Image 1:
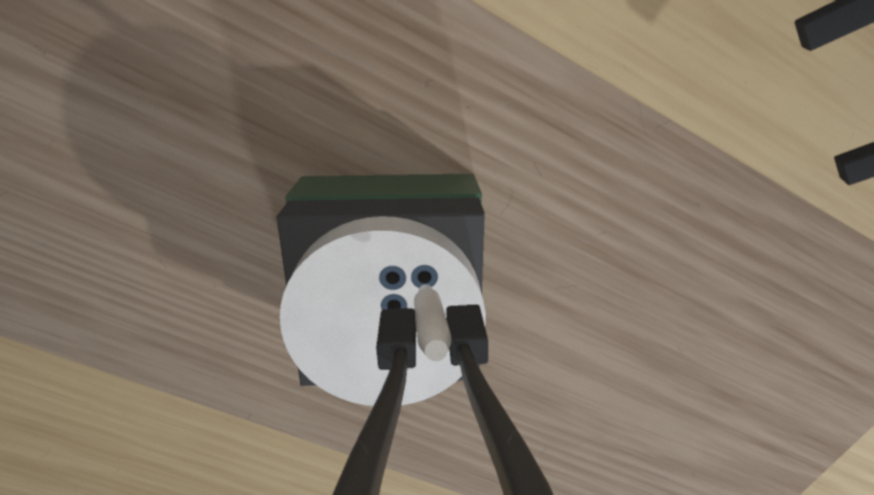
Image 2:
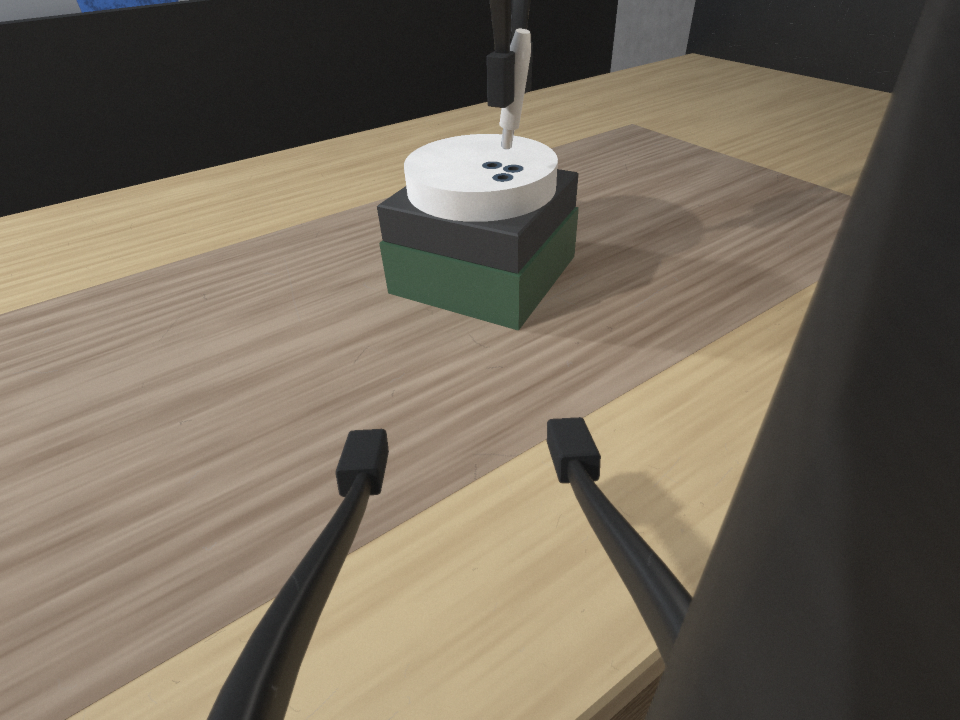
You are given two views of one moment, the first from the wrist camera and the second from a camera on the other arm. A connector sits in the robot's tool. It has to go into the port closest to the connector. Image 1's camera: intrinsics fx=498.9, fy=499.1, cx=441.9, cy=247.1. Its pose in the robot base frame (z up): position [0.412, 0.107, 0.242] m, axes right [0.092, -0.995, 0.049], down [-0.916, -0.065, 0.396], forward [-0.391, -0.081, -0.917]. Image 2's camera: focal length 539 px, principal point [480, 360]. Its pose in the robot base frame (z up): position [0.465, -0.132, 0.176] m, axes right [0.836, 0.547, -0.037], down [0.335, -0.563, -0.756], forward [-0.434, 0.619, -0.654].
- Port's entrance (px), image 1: [424, 277]
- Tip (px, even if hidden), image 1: [425, 291]
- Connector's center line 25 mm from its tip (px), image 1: [430, 315]
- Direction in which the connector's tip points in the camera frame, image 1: [-0.09, -0.22, 0.97]
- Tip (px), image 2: [506, 147]
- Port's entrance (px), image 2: [502, 177]
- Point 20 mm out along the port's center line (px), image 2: [502, 137]
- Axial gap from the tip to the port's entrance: 15.3 mm
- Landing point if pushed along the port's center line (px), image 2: [506, 178]
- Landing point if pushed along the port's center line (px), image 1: [424, 272]
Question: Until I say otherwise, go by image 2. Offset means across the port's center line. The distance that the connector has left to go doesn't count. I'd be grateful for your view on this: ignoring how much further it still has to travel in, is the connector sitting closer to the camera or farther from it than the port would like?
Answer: closer
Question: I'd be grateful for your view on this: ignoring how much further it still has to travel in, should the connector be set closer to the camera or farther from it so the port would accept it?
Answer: farther
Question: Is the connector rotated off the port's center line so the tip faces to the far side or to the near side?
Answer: Far side
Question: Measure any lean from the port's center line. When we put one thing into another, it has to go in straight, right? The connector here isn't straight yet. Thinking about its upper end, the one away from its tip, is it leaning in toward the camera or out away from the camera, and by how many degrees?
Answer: In toward the camera, 7 degrees.
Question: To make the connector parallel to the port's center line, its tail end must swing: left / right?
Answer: Left
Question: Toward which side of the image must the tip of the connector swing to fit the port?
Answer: Right
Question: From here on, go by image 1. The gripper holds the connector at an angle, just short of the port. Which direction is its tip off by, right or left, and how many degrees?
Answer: Left, 3 degrees
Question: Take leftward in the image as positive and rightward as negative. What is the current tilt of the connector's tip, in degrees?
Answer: 3°
